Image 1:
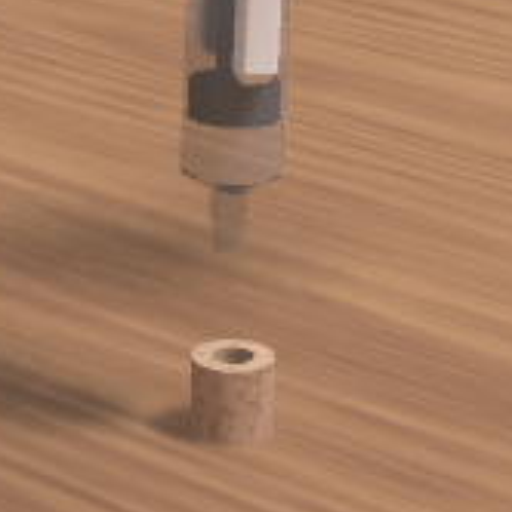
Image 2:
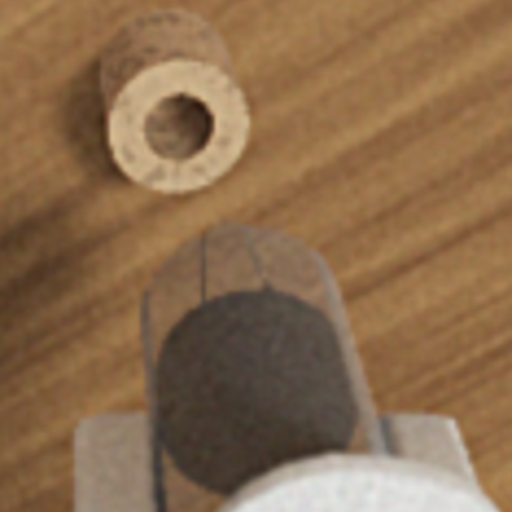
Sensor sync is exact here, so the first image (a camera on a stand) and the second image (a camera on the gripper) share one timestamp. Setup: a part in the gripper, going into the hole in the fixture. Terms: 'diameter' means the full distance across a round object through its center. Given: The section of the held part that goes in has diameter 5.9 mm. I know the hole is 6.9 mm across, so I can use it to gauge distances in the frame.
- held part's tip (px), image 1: (227, 248)
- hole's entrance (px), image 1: (233, 355)
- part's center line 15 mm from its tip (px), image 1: (231, 158)
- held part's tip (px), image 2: (226, 245)
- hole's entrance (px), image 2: (178, 127)
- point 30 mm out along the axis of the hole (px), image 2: (218, 287)
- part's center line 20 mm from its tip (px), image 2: (248, 362)
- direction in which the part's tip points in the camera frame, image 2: [0.00, -0.58, 0.82]
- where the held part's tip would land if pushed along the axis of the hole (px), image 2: (200, 146)
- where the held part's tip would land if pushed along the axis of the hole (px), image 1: (225, 361)

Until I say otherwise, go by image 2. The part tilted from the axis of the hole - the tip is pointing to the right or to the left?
right

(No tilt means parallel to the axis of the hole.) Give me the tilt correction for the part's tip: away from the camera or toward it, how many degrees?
Toward the camera, 3°

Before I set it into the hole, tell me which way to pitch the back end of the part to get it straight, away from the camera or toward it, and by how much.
Away from the camera by 3°

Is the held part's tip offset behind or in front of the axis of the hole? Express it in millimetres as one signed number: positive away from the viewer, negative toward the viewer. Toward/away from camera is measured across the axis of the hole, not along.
2.5
